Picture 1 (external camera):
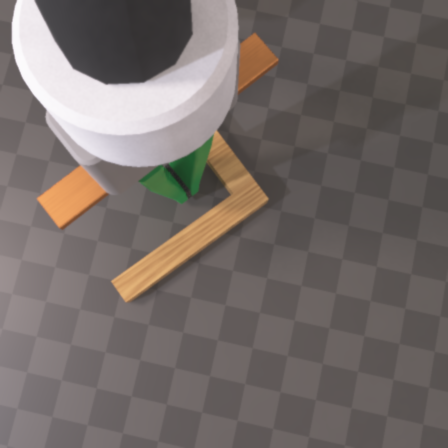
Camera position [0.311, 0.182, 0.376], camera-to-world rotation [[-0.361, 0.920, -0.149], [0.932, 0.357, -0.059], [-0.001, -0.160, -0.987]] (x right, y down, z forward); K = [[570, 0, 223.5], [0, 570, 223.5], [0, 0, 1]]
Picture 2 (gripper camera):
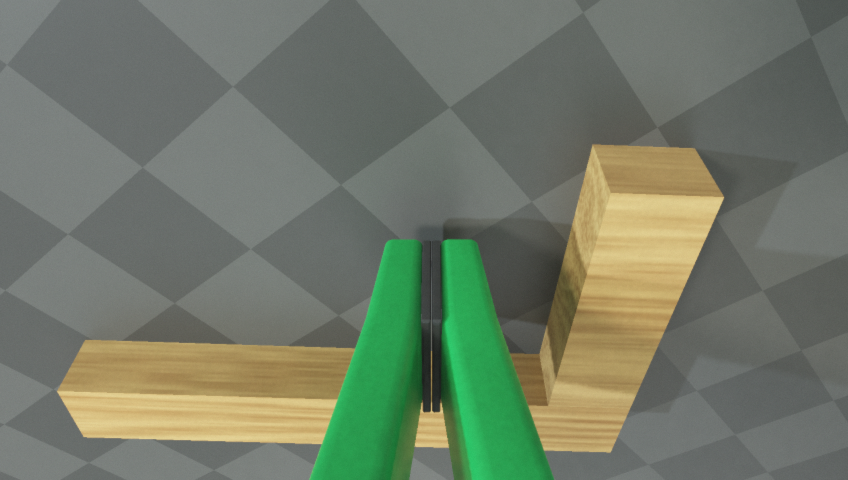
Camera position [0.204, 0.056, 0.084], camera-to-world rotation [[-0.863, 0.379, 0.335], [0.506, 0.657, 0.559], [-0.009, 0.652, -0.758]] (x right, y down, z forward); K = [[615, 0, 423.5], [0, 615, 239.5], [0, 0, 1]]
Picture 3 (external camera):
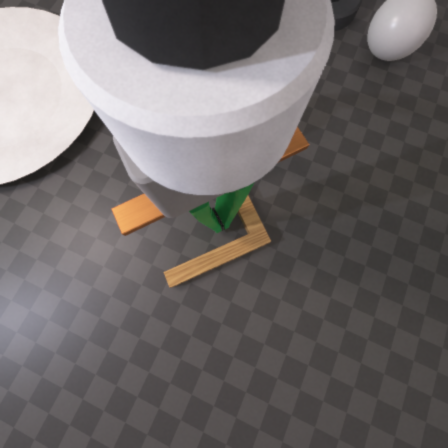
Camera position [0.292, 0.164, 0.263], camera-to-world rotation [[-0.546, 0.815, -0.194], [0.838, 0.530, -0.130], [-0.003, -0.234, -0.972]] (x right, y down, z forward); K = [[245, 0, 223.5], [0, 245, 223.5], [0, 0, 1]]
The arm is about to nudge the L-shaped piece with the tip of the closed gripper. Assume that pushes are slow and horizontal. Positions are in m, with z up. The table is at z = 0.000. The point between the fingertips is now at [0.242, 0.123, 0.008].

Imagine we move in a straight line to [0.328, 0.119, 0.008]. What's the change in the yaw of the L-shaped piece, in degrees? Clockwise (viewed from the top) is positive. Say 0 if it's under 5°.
-15
